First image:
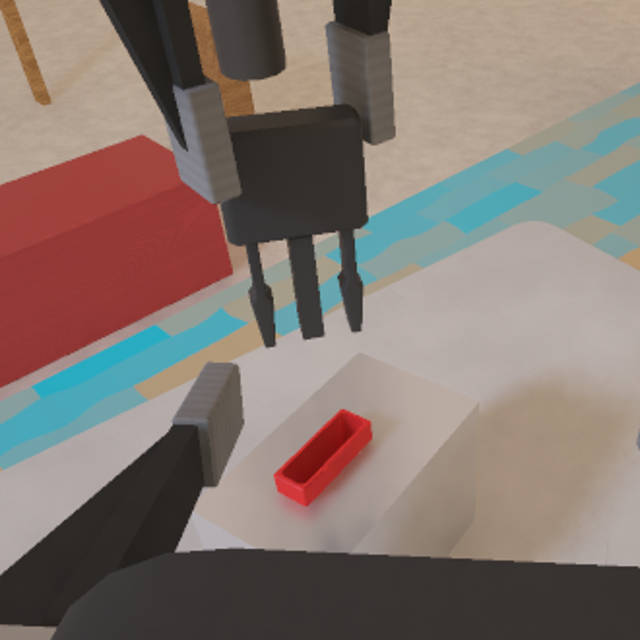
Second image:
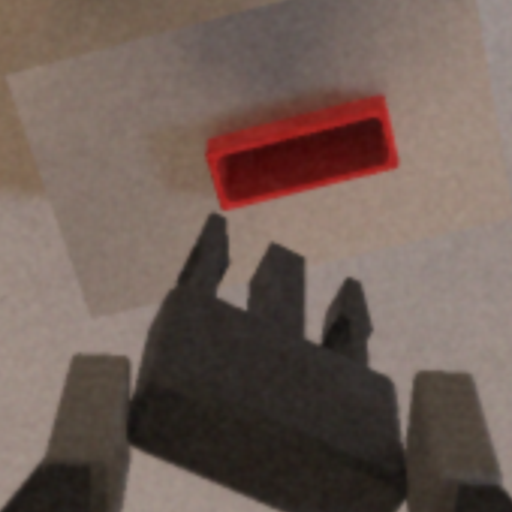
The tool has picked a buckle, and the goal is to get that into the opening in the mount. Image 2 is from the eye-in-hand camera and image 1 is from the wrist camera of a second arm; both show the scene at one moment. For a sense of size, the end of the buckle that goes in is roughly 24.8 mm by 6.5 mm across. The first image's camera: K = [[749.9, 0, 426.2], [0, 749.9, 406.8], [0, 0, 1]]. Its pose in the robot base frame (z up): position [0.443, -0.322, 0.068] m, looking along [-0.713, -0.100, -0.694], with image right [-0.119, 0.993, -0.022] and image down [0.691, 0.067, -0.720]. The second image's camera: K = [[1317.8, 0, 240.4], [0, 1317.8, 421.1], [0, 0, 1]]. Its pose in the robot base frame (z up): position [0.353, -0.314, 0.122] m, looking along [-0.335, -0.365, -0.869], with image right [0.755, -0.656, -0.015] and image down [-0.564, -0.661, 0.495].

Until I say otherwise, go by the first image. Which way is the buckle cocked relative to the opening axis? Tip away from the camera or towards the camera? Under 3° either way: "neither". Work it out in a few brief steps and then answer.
If it were straight, the buckle would be seen about 53° from end-on
It's seen about 54° from end-on
Its tail end leans 54 - 53 = 1° away from the camera, so its tip points towards the camera
Final answer: neither
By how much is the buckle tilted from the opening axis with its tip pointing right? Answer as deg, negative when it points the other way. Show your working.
Tip at x=312, y=331
30 mm back along its center line: x=295, y=212
If it were straight, that would be at x=293, y=214
The difference has a component of 2.9 px right
At about 4.96 px/mm, that's 2.9 / 4.96 = 0.6 mm
Its tail end leans asin(0.6 / 30) = 1° that way, so its tip points left
Final answer: -1
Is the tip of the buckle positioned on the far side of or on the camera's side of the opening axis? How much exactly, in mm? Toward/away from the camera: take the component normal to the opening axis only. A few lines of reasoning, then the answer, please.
The first image: tip at x=312, y=331, opening at x=323, y=446
The second image: tip at x=277, y=267, opening at x=302, y=160
Let g be the gap along the axis, d the offset away from the first image's camera, and s the offset to the right in the first image
s ≈ 1.8 mm
In the first image it looks 26.7 mm out along the axis: 0.69 g + 0.72 d = 26.7
In the second image it looks -4.4 mm across the axis (right is positive): -0.58 d - 0.81 s = -4.4
Solving: g = 33.4 mm, d = 5.1 mm
Final answer: Far side, 5.1 mm
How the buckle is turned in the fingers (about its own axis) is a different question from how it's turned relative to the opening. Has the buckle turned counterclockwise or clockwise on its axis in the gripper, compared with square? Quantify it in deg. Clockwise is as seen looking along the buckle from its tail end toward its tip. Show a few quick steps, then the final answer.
Across its tip, its midline runs from x=263, y=339 to x=359, y=323
Square in the fingers, that would run from x=270, y=350 to x=351, y=313
So it's rolled about 23° clockwise
Final answer: Clockwise, 23°
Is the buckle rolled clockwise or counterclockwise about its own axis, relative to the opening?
Clockwise
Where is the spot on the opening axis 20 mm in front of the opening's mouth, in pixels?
x=313, y=389
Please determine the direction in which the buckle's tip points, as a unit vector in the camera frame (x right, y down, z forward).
[0.01, 0.74, 0.68]
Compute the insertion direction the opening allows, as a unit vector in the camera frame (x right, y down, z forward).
[0.02, 0.72, 0.69]
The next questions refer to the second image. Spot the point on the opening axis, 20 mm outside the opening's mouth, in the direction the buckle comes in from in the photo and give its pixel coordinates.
x=306, y=207
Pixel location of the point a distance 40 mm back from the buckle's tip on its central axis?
x=269, y=420
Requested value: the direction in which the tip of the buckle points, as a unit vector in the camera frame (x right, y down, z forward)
[0.04, -0.50, 0.86]
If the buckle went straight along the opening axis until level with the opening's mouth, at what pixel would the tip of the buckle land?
x=275, y=182
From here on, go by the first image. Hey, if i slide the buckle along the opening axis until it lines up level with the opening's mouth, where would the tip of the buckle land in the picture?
x=328, y=431
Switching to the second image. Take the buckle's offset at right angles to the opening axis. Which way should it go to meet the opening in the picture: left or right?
Right
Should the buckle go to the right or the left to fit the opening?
It should go to the right.
